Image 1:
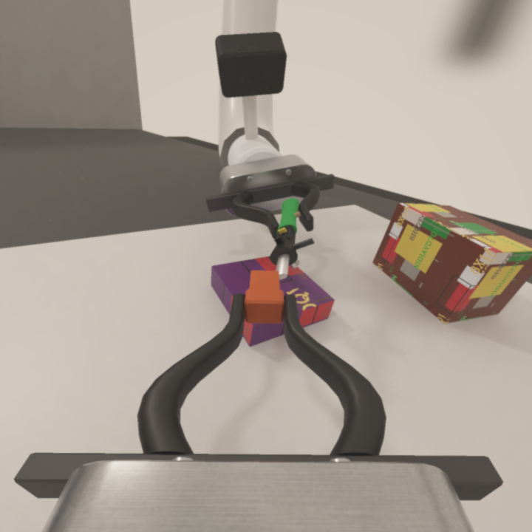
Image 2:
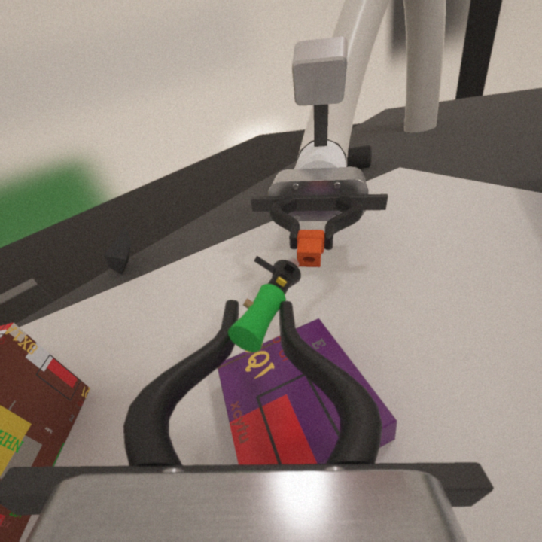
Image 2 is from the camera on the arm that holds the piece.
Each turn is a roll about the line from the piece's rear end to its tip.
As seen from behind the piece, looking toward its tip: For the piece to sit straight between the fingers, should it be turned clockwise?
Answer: No

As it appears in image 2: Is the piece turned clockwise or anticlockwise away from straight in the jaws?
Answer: Clockwise

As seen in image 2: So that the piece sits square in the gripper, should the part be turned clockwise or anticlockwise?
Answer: Anticlockwise
